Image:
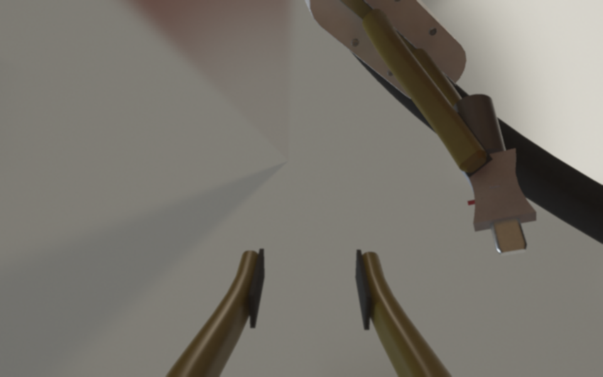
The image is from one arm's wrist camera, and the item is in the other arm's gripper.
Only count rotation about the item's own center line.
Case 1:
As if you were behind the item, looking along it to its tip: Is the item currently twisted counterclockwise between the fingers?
yes
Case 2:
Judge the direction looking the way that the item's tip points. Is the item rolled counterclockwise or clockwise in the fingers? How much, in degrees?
counterclockwise, 25.1 deg
